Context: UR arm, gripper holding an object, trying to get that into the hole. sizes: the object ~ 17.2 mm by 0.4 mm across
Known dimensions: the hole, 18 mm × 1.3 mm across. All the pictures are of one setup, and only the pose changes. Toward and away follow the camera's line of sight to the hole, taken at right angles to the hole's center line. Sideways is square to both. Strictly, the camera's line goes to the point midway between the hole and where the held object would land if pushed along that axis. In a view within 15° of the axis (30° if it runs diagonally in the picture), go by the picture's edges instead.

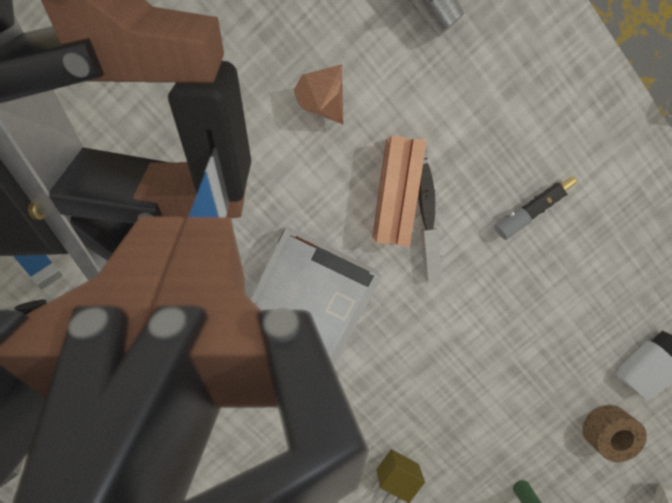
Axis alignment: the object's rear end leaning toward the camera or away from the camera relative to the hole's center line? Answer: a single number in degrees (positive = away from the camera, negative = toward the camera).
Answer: 0

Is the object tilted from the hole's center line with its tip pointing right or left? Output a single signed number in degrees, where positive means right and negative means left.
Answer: 0

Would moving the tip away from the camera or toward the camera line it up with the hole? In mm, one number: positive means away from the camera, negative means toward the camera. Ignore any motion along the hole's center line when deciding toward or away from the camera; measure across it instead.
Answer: -3

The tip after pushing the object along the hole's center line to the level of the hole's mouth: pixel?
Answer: (222, 176)

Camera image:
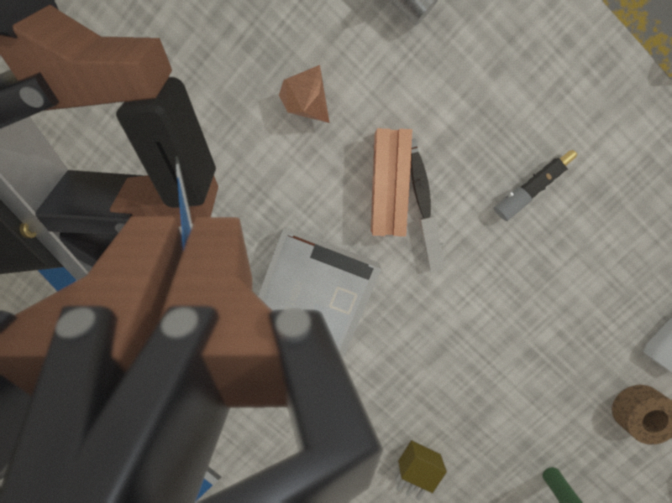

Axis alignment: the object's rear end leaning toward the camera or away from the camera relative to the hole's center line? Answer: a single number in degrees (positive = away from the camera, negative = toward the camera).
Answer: -14

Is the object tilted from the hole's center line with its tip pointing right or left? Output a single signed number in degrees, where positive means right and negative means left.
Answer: -13

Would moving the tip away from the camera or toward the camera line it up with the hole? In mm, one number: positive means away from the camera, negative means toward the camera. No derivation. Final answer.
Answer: 3

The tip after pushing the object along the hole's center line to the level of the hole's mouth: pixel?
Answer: (190, 171)

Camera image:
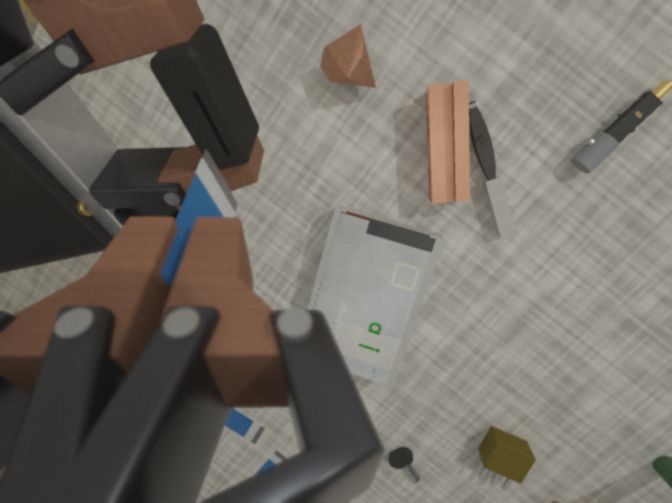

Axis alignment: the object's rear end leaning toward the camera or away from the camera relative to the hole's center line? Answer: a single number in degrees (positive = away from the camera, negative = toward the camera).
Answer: -2

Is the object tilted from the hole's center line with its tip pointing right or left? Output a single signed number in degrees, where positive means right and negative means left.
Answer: -2

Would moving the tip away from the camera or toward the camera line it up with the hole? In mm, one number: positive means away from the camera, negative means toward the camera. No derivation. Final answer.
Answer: -7

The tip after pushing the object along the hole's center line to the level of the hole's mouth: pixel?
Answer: (229, 160)

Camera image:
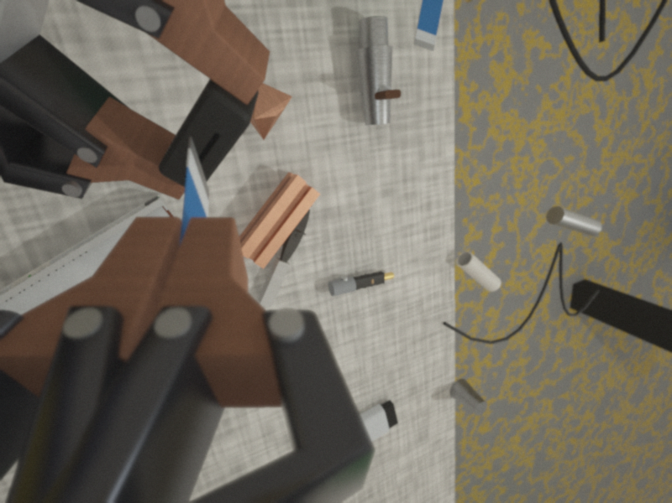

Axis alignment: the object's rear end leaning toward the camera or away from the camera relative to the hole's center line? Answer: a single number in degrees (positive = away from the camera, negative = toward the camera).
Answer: 3

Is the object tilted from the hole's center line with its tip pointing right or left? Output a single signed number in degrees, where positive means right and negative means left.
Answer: -12

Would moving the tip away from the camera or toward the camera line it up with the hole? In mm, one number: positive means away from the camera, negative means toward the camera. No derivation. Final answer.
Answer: 3

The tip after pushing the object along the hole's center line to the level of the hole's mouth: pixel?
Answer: (206, 149)

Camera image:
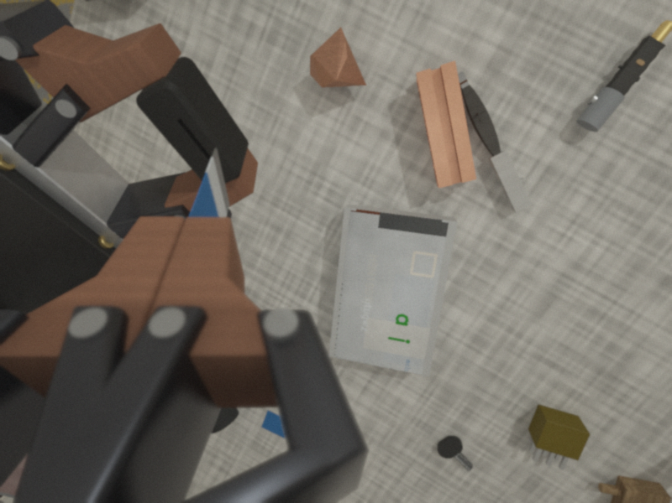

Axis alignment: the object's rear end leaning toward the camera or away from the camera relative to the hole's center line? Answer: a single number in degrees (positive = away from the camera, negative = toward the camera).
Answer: 0

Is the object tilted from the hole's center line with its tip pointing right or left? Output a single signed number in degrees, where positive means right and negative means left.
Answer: 0

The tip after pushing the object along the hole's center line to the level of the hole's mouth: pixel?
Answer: (230, 153)

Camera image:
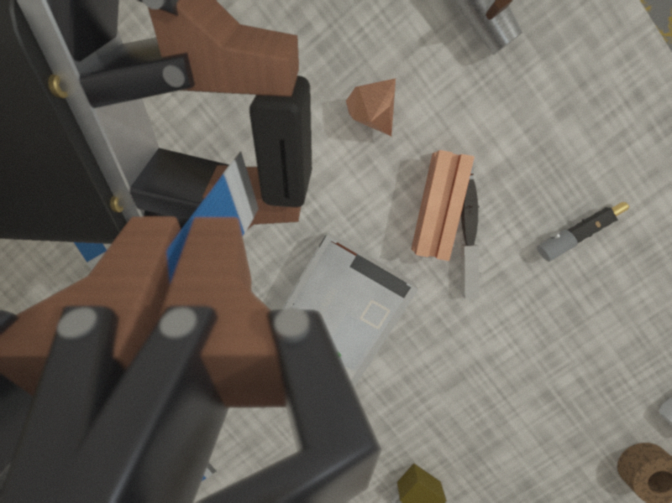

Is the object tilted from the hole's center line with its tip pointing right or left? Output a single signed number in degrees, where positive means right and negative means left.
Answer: 6

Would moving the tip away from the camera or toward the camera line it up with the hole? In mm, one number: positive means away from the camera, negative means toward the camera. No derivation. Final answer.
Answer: -3

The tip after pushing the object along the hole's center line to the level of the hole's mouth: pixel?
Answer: (254, 170)

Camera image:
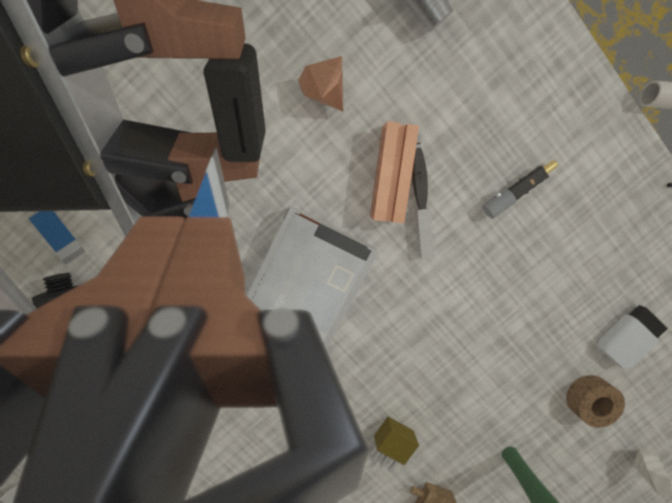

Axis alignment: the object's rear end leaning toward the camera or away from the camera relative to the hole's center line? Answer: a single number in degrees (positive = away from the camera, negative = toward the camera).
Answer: 0

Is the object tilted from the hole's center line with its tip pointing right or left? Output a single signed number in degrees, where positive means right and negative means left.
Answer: 0

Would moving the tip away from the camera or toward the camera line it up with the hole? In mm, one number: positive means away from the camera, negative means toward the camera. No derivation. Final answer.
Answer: 0

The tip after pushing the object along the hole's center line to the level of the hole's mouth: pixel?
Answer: (239, 127)

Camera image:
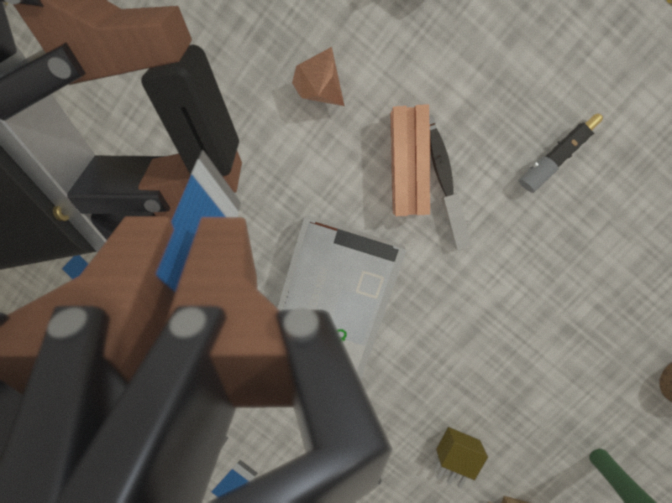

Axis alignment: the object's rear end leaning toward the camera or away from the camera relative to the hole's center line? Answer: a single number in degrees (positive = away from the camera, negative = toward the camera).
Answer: 1

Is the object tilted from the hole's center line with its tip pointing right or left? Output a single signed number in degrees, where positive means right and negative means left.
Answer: 0

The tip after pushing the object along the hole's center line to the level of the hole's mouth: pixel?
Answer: (229, 154)
